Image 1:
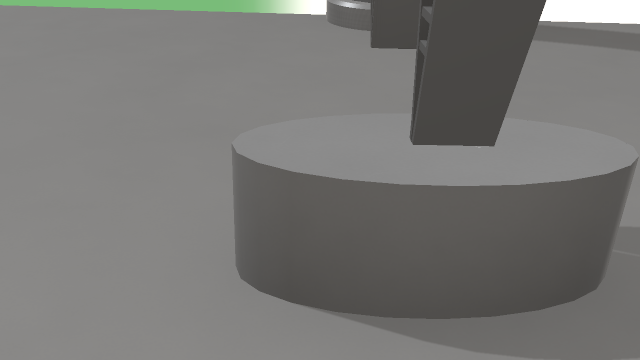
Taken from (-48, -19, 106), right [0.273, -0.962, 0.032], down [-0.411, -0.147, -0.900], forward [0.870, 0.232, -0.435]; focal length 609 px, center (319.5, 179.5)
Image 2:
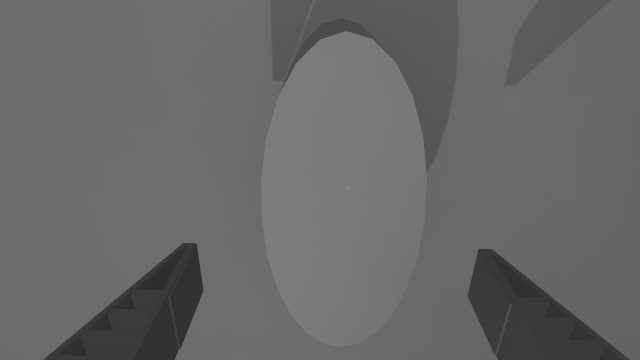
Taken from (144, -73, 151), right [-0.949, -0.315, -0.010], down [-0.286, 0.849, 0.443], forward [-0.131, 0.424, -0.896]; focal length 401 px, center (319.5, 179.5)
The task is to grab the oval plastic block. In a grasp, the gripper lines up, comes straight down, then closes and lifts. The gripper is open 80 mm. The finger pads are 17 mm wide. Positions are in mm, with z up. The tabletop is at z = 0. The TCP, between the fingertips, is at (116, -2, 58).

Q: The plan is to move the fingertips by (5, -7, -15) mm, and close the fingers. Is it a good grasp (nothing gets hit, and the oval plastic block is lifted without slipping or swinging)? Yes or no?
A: No
